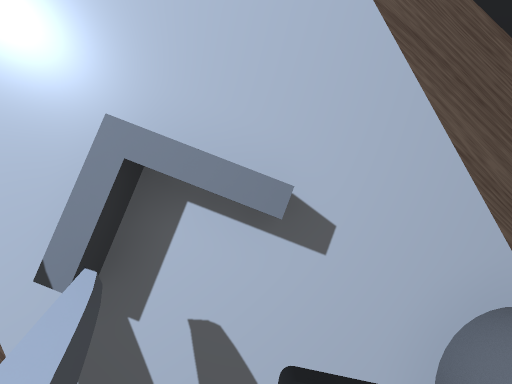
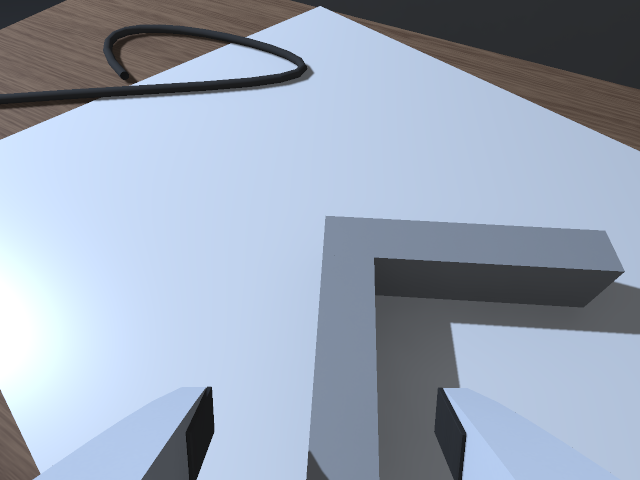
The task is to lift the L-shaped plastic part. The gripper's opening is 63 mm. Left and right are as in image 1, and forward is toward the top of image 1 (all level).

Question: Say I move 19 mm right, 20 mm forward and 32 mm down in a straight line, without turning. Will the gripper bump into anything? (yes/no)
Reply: no
